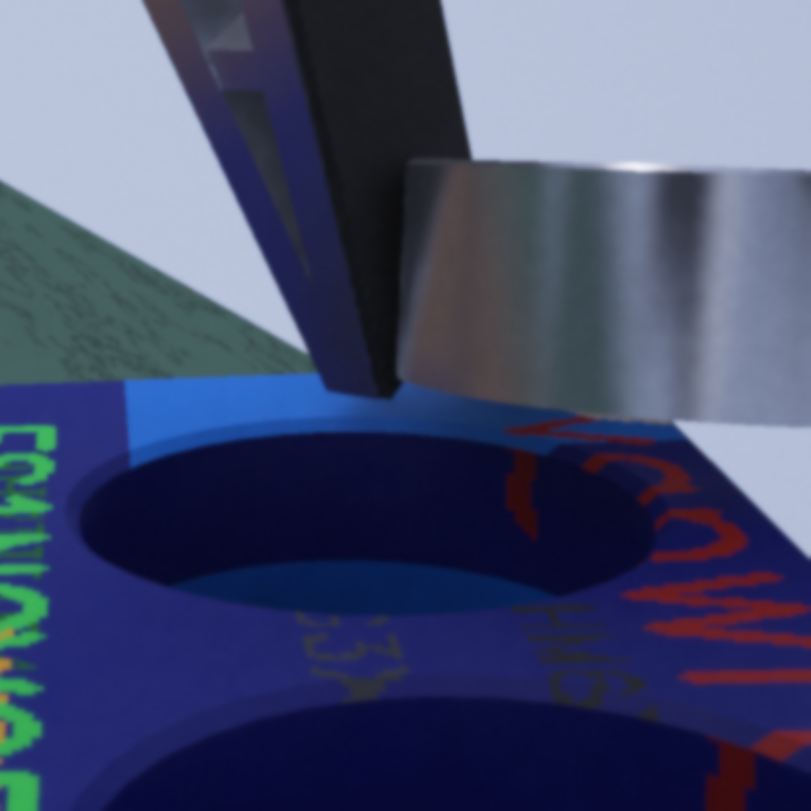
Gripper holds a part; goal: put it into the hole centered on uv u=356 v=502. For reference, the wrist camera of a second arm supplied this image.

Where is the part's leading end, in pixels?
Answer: [665, 391]
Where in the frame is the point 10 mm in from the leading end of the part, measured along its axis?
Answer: [674, 216]
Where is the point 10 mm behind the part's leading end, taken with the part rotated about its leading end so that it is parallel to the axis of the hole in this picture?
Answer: [667, 219]
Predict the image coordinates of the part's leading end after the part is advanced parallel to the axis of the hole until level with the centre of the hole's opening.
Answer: [664, 441]
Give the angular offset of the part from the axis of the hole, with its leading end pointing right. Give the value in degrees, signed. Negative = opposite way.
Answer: -2.9
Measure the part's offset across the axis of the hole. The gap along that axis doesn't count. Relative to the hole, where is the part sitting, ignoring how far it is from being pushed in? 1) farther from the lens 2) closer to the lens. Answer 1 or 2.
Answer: 1
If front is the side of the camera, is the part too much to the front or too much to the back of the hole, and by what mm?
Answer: Too much to the back, 12.5 mm.
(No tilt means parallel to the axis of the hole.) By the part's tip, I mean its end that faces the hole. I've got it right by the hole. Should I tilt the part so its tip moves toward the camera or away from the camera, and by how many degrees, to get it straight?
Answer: Tip away from the camera, 10.4°
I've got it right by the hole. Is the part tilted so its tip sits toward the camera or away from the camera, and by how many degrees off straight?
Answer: Tip toward the camera, 10.4°
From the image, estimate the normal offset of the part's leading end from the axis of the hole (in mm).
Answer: 20.5 mm
